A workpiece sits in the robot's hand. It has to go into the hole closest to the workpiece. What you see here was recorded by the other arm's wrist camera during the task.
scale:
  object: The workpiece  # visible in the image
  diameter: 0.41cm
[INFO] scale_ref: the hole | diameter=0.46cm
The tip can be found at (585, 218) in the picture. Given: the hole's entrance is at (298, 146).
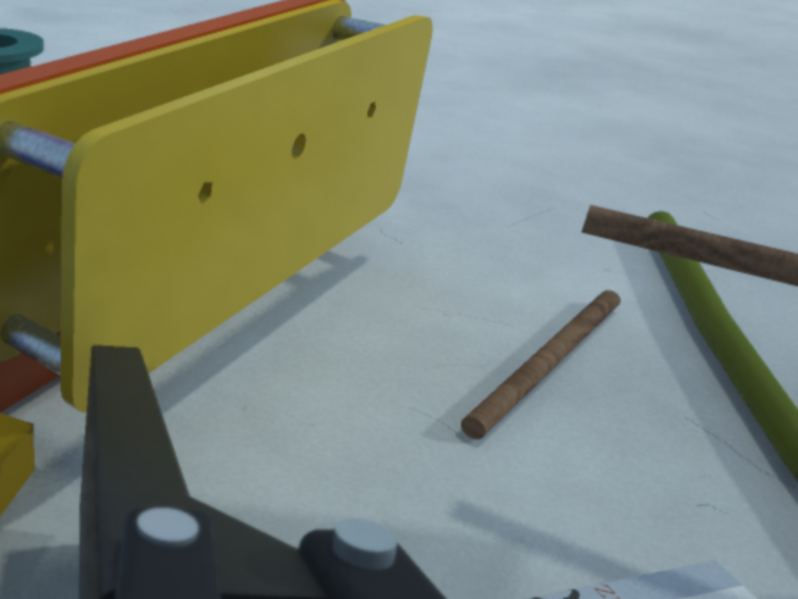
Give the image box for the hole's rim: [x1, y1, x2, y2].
[291, 133, 305, 159]
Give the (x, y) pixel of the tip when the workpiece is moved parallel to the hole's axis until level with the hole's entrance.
(301, 134)
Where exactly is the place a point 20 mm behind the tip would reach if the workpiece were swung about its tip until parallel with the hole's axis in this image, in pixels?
(755, 268)
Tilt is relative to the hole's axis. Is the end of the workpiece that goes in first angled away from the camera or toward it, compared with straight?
toward
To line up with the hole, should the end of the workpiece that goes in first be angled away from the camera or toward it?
away
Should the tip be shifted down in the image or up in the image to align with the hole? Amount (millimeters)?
Down, 2 mm
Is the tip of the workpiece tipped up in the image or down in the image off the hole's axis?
Down
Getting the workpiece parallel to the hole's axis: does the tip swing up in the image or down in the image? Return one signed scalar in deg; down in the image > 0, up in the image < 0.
-3
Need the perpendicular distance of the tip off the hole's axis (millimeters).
2 mm
